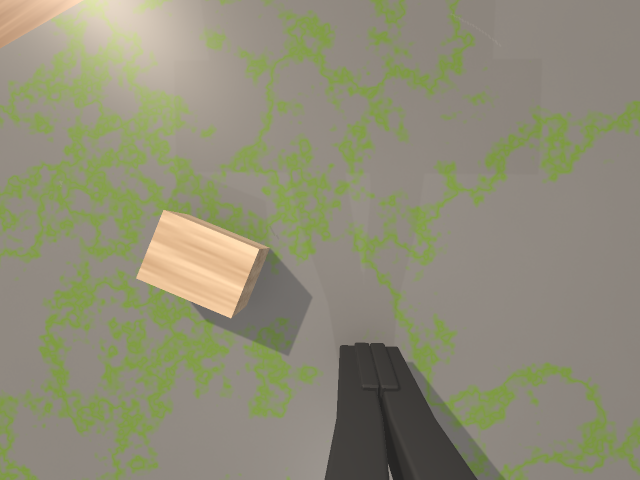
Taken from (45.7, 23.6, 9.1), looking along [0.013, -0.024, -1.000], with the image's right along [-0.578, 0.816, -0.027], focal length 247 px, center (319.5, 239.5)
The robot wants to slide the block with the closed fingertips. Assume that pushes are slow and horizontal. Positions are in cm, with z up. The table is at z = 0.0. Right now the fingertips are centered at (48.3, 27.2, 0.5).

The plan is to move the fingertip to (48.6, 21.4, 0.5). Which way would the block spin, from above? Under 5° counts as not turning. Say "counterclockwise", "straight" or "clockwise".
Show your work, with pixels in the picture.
The push goes from (368, 362) to (227, 271).
In the picture, it goes mostly left.
The center of mass is at (208, 261).
The push's line passes through the center of mass.
Pushing left, through the center of mass, slides it with almost no turn.
Answer: straight
